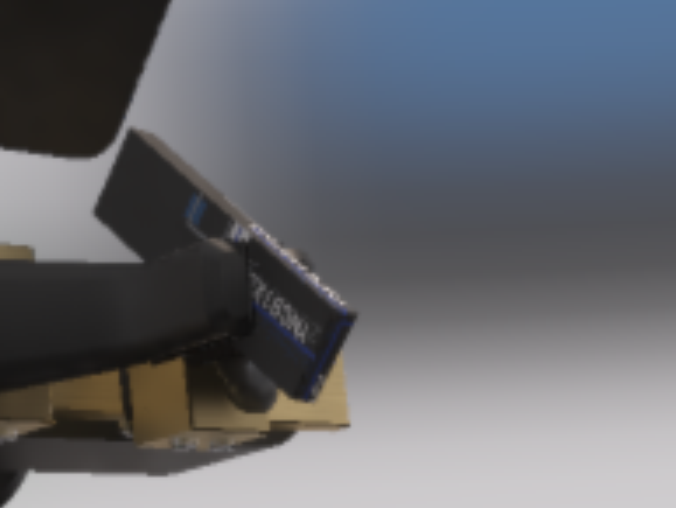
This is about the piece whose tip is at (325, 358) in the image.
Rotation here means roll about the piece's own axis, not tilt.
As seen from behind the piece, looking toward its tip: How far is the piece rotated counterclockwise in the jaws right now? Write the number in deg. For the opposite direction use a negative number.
6
